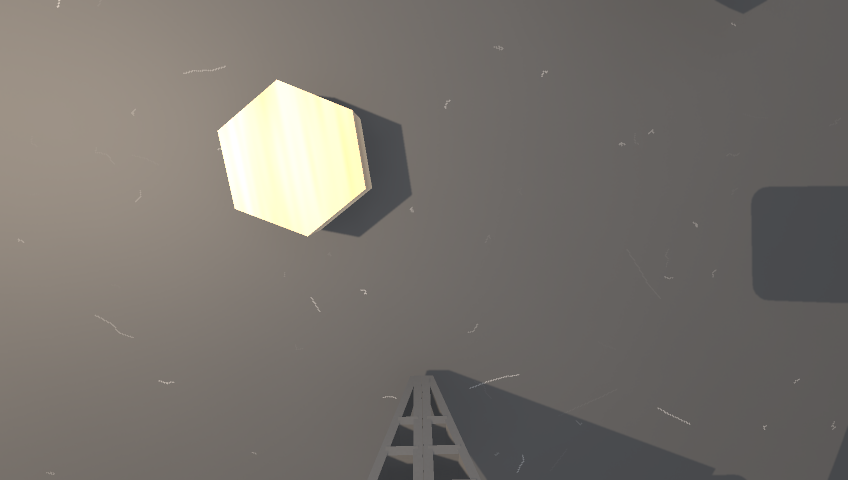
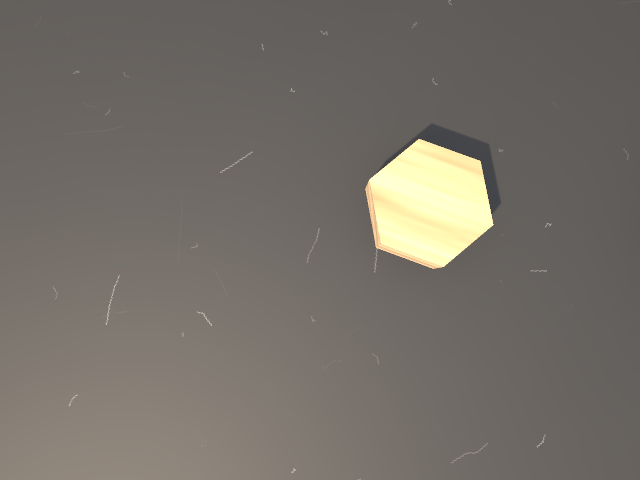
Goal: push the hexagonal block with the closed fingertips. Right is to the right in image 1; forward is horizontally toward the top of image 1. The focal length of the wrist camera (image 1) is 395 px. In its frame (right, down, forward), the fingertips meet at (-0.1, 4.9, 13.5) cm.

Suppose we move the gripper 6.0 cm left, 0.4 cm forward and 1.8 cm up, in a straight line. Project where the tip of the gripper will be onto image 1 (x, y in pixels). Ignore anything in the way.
(216, 403)

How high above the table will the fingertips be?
2.4 cm

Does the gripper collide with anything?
No
